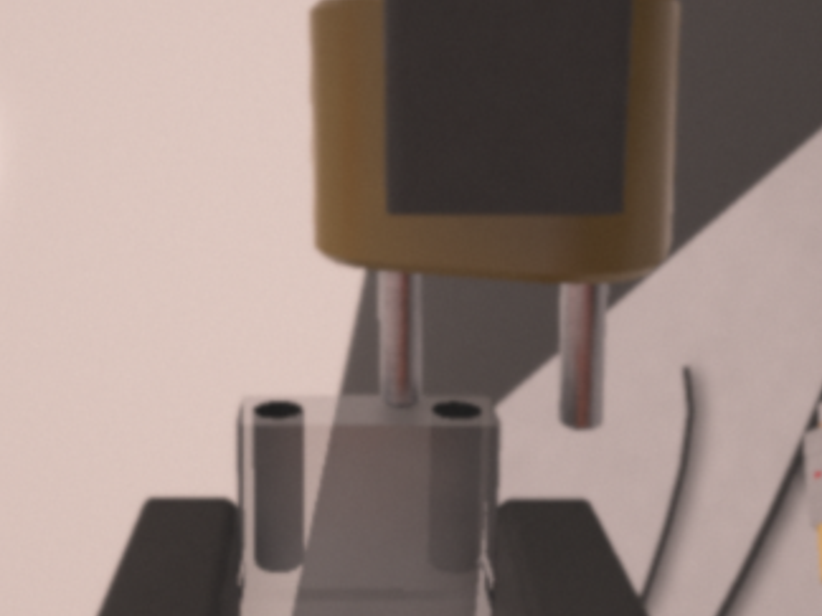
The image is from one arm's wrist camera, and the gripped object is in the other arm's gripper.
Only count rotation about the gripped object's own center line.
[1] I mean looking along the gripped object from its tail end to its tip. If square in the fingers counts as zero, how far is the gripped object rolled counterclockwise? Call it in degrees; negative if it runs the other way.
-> -18
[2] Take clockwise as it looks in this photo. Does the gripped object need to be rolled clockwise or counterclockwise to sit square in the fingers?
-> Counterclockwise
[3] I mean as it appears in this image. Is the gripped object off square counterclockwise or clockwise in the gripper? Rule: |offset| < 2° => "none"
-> Clockwise
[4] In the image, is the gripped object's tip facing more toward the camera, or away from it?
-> Away
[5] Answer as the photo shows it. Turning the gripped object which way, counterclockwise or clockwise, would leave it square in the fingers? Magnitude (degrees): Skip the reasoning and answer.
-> Counterclockwise, 18°
